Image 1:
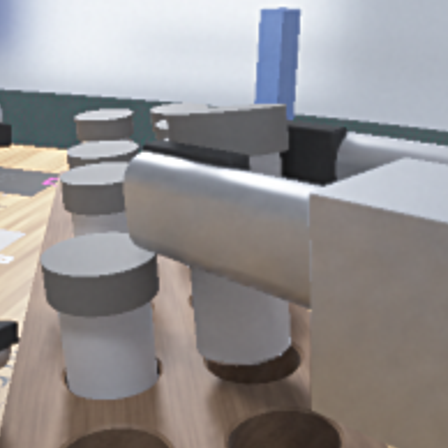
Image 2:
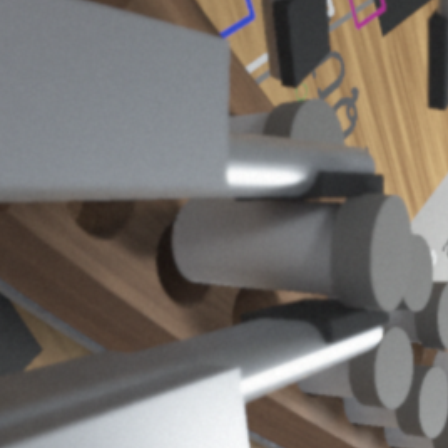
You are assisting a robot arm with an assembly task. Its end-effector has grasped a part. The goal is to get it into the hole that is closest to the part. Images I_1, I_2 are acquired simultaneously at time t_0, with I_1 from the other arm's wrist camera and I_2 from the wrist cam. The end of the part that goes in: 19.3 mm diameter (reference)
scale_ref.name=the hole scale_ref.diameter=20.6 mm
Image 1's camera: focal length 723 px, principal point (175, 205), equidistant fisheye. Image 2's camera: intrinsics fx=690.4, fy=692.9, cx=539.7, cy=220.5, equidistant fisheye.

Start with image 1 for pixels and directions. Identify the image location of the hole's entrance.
(253, 357)
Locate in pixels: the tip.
(243, 348)
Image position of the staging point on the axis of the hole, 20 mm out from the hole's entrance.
(251, 272)
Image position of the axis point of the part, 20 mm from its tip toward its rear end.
(237, 255)
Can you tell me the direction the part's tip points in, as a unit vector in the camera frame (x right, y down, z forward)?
[0.09, 0.98, 0.17]
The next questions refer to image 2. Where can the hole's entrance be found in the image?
(188, 260)
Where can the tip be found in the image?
(195, 238)
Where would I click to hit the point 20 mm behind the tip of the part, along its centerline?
(268, 244)
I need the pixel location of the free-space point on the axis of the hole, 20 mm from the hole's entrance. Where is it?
(251, 262)
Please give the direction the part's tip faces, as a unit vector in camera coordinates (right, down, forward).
[-0.99, -0.05, 0.15]
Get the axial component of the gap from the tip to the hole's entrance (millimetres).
5.4
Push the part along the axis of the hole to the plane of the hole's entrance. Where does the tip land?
(179, 238)
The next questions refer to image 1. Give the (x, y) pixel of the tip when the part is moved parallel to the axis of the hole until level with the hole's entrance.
(244, 371)
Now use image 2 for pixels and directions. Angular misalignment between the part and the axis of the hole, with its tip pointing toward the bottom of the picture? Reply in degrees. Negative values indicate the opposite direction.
-3
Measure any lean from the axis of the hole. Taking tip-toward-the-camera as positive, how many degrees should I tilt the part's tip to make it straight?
-7 degrees
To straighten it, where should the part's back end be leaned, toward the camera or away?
It should be leaned toward the camera.
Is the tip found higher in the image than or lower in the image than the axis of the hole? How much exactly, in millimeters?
5.2 mm higher
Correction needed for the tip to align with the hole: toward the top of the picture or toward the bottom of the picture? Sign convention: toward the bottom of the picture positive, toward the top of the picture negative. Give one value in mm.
5.2
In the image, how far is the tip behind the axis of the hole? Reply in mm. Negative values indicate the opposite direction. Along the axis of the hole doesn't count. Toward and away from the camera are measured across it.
-3.1
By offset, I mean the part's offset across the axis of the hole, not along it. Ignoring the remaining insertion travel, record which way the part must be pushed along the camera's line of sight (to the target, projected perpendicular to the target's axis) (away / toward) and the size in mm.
Away, 3.1 mm
